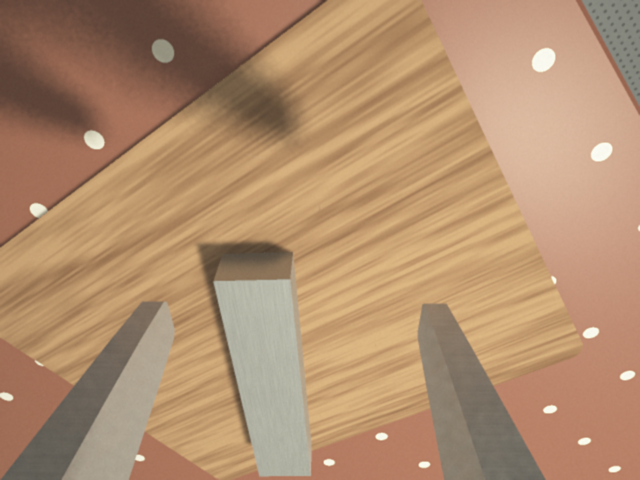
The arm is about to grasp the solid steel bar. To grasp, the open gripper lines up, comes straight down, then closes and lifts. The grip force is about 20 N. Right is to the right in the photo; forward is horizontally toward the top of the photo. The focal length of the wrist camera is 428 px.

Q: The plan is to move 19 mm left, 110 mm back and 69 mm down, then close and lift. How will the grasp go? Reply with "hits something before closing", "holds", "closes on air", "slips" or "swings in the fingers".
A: holds

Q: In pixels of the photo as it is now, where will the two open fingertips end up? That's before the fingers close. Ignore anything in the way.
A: (213, 372) and (334, 373)

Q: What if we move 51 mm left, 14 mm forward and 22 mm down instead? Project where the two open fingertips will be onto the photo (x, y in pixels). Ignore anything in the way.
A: (6, 226) and (232, 227)

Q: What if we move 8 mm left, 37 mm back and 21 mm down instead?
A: (186, 351) and (372, 353)

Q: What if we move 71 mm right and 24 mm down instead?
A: (424, 262) and (638, 263)
